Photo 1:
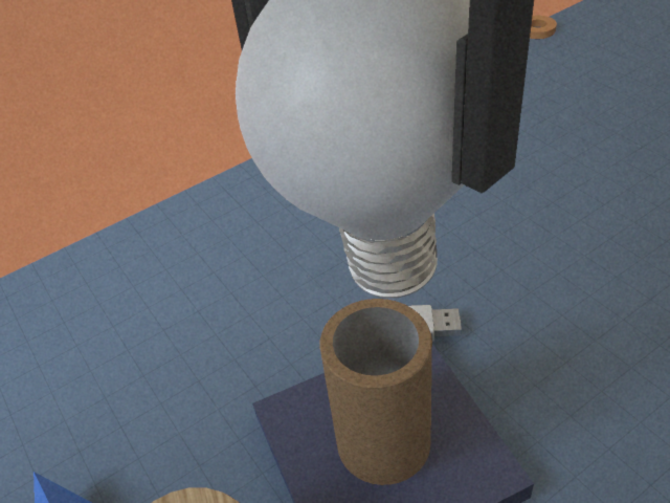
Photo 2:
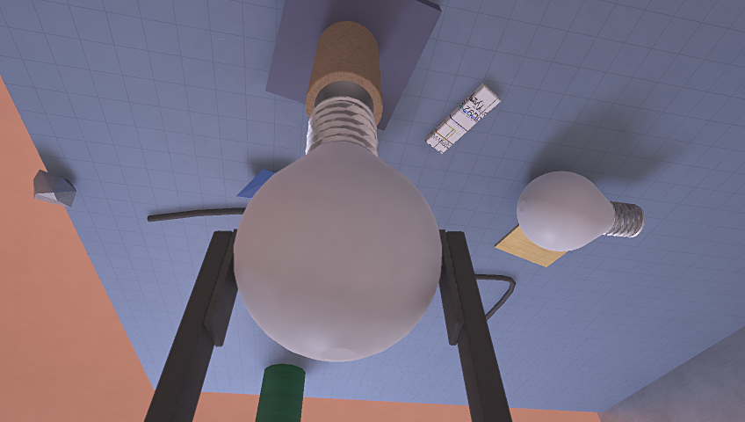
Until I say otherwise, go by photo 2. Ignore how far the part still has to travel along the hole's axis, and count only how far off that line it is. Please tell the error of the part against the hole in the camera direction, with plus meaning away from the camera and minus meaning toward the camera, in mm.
-9.1 mm
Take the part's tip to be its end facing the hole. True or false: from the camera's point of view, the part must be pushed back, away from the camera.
True
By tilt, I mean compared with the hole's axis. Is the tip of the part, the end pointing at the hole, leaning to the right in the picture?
No
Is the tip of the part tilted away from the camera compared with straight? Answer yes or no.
no
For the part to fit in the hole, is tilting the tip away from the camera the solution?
Yes
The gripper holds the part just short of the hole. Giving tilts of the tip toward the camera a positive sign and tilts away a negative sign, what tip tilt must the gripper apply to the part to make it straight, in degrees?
-7°
